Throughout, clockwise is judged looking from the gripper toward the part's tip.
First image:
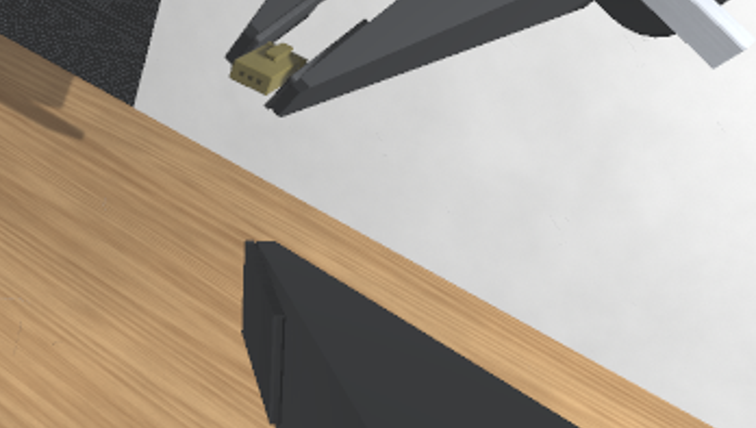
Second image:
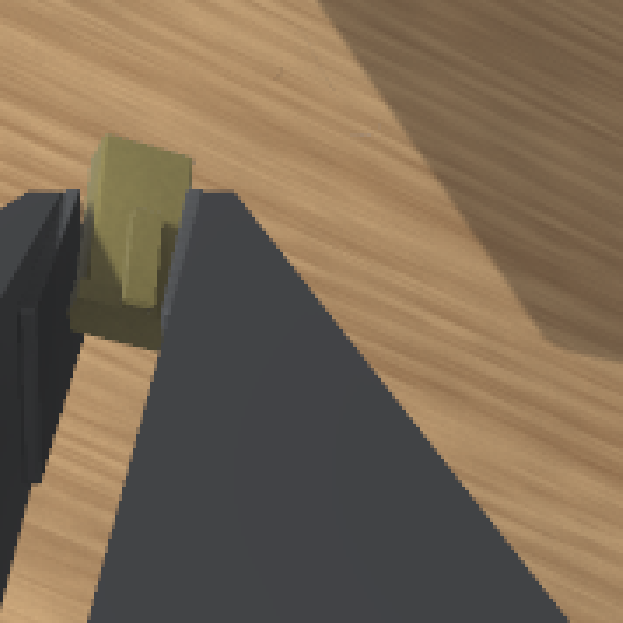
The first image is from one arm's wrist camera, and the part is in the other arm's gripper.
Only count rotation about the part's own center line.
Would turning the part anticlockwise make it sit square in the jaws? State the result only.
Yes

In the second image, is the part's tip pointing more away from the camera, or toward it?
Away
